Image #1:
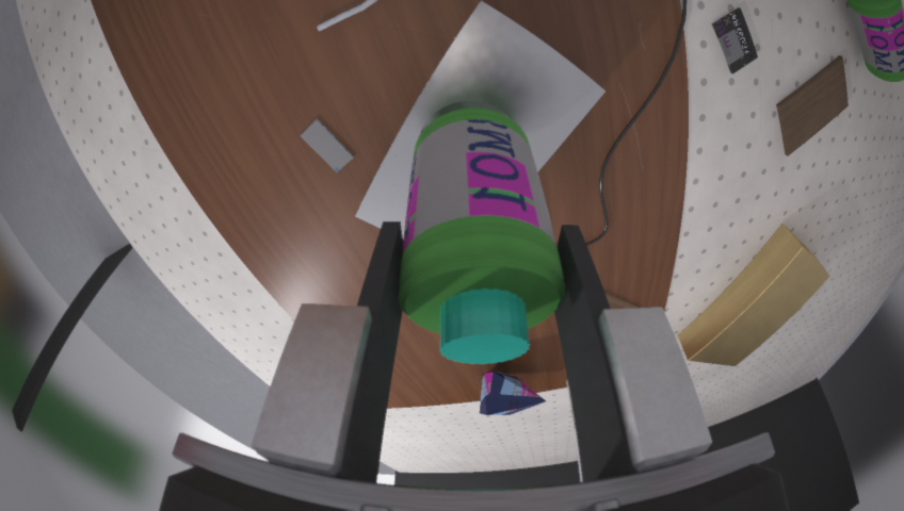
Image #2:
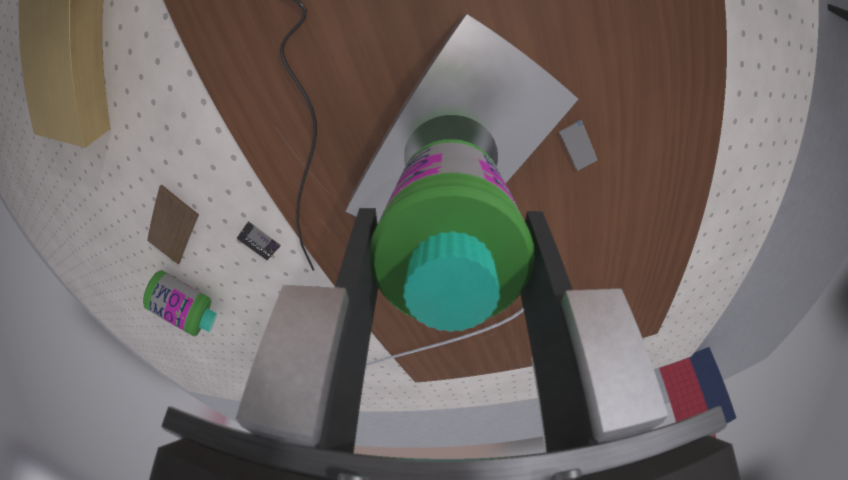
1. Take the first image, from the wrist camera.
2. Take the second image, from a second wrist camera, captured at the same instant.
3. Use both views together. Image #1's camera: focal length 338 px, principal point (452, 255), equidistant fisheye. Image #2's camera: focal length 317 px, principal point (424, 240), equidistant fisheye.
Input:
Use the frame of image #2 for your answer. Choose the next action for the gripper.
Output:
Tilt the gripped container's back end 13.0 degrees further from the camera, pivoting on its leading end. Move the gripped container 1.2 mm to the right and 5.6 mm nearer to the camera. Then push it straight in.
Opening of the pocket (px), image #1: (469, 150)
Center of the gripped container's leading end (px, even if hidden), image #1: (472, 155)
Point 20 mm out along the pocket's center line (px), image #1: (470, 170)
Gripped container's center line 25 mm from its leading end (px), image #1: (475, 198)
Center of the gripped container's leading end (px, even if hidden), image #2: (450, 187)
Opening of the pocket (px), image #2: (451, 159)
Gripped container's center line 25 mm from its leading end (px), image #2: (451, 208)
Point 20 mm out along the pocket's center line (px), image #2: (452, 179)
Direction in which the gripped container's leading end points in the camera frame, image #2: [0.07, -0.48, 0.88]
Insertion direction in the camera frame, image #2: [0.03, -0.66, 0.75]
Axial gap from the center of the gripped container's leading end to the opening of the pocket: 18.0 mm
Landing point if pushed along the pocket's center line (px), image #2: (449, 169)
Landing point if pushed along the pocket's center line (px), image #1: (471, 139)
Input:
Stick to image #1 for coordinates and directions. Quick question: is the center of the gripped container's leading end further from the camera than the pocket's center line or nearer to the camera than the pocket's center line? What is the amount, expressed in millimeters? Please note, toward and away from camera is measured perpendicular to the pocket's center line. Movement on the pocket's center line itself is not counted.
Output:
Nearer, 5.7 mm
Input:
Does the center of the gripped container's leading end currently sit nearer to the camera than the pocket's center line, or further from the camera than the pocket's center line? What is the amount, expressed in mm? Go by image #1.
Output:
Nearer, 5.7 mm
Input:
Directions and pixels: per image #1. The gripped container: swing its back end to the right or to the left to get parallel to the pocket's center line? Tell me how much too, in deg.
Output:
Left, 1.5 degrees
